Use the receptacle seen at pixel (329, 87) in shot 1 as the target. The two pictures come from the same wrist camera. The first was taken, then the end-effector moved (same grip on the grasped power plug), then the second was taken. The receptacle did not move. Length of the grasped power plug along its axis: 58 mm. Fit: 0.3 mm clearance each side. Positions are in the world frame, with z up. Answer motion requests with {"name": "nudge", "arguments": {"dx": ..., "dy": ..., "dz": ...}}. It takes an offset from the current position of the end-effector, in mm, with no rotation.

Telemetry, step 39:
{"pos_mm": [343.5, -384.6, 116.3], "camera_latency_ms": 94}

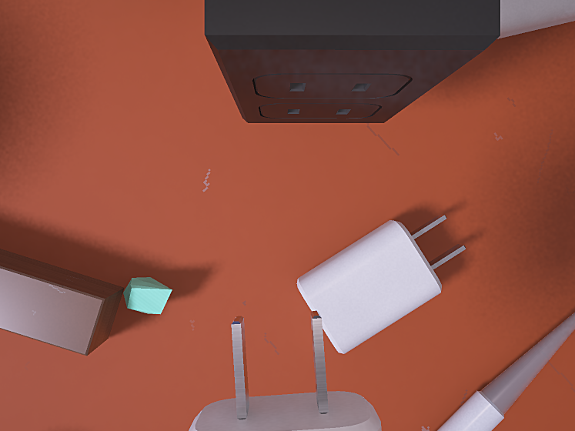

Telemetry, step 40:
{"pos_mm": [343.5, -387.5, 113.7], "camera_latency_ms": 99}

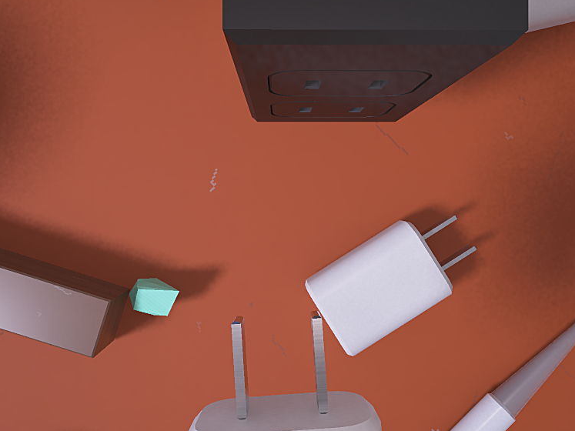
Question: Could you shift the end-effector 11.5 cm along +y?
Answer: {"name": "nudge", "arguments": {"dx": 0.0, "dy": 115.0, "dz": 0.0}}
